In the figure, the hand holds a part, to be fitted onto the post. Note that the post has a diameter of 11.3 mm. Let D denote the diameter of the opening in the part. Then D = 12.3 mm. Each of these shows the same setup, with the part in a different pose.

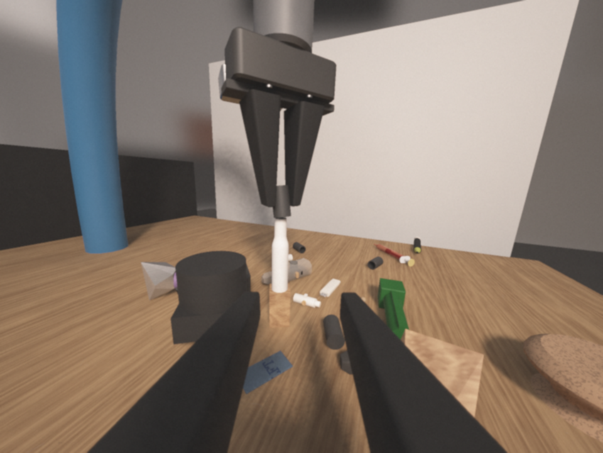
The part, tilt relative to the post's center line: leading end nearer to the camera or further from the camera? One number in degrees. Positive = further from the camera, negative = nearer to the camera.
-8
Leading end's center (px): (282, 216)

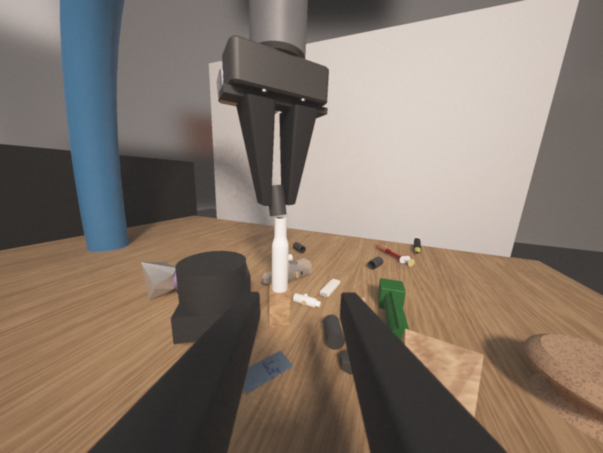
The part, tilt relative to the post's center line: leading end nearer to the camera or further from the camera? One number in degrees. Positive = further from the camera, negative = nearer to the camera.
-9
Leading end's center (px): (278, 215)

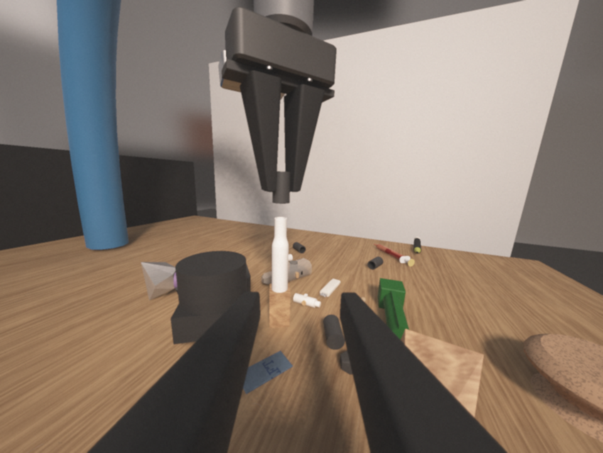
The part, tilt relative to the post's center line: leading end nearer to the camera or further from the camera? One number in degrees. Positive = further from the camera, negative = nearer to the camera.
0
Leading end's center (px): (281, 202)

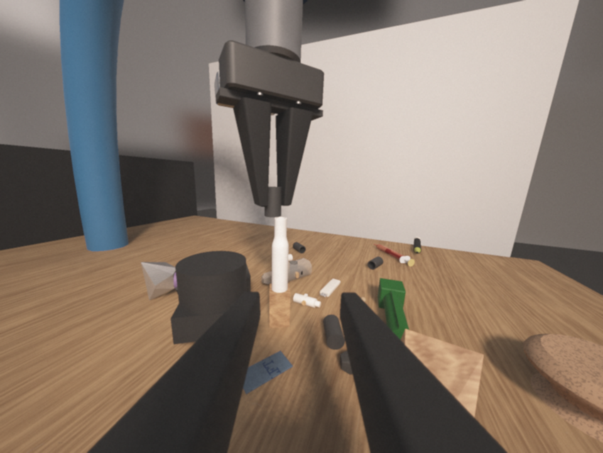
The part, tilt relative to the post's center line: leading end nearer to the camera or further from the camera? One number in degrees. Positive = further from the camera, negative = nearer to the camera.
0
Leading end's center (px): (272, 215)

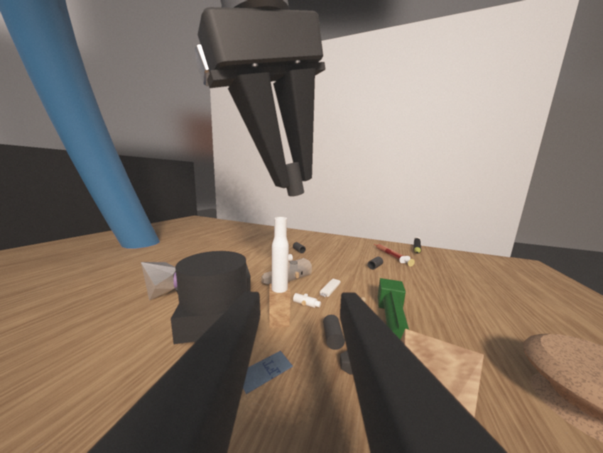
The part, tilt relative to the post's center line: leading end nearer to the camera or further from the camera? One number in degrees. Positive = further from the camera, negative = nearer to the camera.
11
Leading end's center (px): (296, 193)

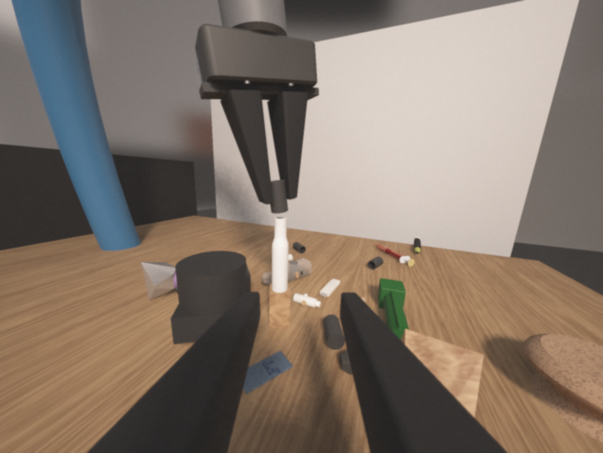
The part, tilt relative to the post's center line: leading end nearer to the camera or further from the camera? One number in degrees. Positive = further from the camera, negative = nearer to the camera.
6
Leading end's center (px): (279, 211)

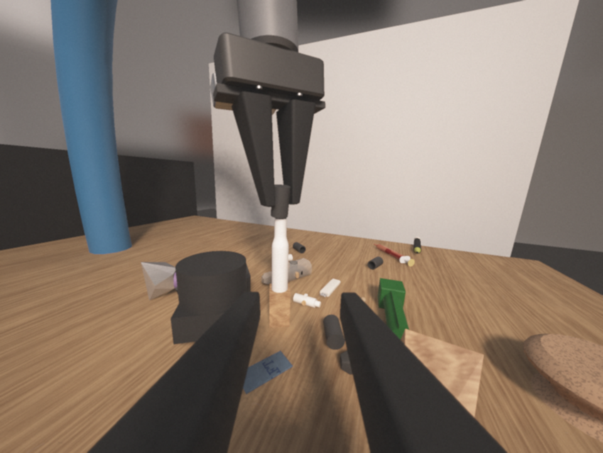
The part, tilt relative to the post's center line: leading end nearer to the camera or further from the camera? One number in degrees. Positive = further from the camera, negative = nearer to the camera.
8
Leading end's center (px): (279, 215)

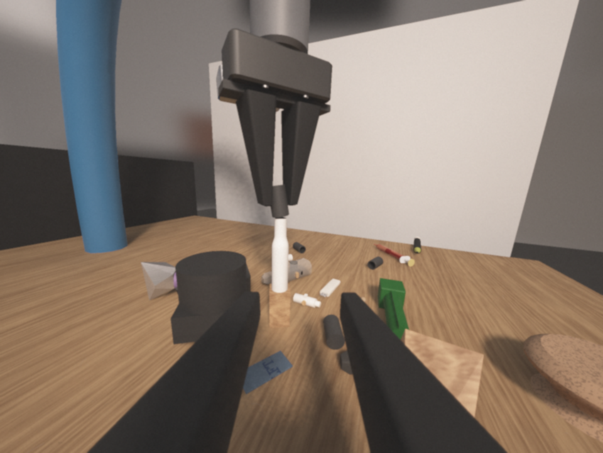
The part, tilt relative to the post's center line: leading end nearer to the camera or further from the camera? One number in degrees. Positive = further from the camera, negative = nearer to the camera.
0
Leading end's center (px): (280, 215)
